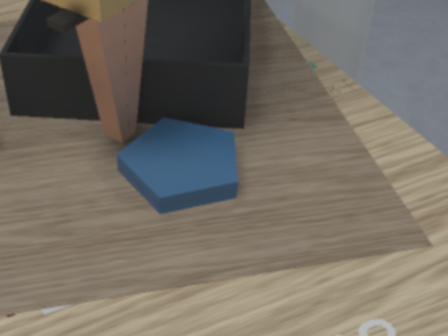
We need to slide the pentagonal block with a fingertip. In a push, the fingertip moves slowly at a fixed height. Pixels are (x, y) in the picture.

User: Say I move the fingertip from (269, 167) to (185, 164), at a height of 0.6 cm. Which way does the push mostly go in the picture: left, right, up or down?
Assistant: left

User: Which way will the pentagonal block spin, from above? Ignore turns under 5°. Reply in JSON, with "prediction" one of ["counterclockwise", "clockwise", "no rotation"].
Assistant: {"prediction": "no rotation"}
